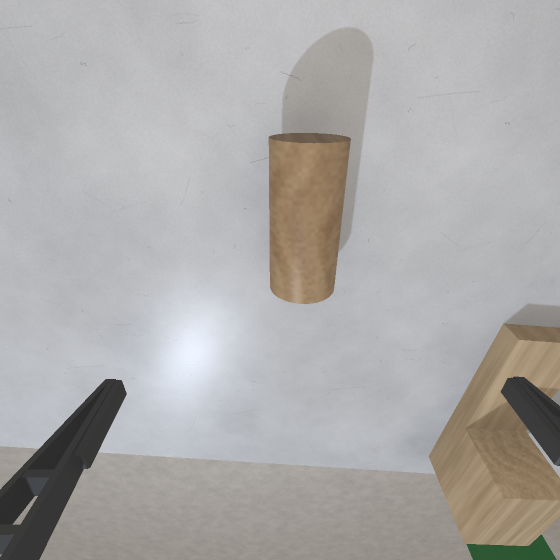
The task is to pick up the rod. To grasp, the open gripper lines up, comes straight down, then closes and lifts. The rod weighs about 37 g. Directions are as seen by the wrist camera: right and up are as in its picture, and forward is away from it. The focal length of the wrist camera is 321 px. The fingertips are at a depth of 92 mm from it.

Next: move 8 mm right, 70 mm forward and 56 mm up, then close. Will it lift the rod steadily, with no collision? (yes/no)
yes
